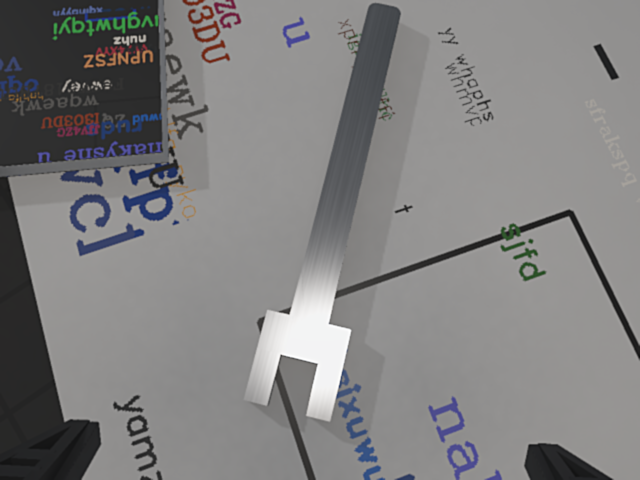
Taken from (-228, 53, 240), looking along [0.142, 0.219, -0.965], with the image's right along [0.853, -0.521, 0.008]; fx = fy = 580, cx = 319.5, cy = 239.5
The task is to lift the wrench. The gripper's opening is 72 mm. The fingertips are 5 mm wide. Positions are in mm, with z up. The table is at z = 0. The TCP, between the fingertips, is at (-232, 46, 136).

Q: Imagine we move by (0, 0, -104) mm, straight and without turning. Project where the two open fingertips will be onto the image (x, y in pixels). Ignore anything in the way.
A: (209, 414) and (419, 425)

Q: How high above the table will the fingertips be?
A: 32 mm

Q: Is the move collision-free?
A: Yes.
